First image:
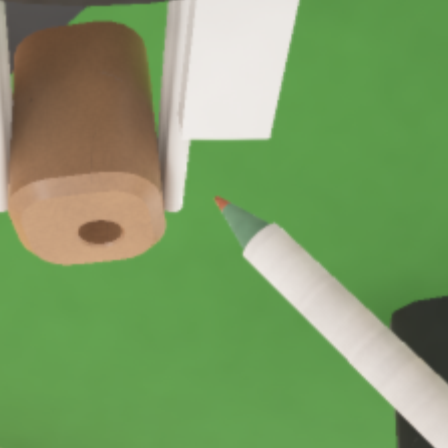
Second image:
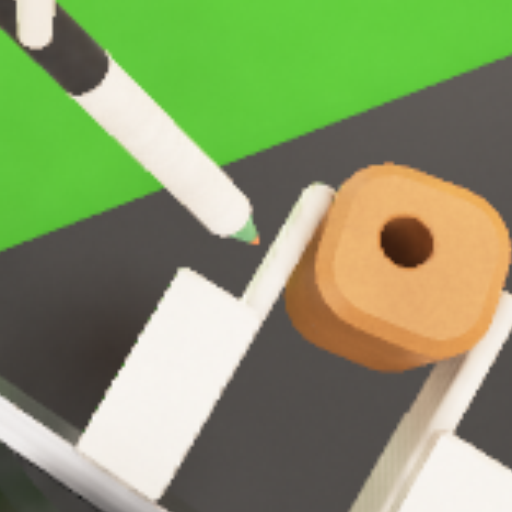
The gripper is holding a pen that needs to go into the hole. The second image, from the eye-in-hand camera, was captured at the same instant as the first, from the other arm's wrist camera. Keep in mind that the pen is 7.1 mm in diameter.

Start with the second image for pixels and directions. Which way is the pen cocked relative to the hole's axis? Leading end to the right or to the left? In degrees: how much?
29° right
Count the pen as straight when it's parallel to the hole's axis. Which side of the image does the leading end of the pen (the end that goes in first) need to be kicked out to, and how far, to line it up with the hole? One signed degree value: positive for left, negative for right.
29°
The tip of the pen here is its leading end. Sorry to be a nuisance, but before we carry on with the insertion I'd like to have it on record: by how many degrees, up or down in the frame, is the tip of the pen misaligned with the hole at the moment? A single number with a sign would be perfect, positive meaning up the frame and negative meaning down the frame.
-18°
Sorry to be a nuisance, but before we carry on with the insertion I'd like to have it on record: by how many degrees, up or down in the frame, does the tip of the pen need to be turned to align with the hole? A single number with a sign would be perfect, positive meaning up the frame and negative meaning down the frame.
+18°
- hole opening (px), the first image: [100, 234]
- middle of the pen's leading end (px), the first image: [215, 197]
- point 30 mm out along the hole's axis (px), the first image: [107, 401]
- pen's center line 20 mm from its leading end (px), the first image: [306, 285]
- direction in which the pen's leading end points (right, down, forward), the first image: [-0.59, -0.63, 0.51]
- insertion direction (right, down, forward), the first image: [-0.02, -0.79, 0.62]
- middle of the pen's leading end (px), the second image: [257, 242]
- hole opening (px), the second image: [407, 241]
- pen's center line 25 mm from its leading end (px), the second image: [181, 166]
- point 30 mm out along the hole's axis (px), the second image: [458, 204]
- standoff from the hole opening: 1 mm
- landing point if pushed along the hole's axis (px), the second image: [256, 244]
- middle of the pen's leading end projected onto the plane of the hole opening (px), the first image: [214, 190]
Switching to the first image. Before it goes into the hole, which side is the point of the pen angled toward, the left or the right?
It's angled toward the left.
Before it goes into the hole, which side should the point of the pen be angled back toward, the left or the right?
It should be angled back toward the right.
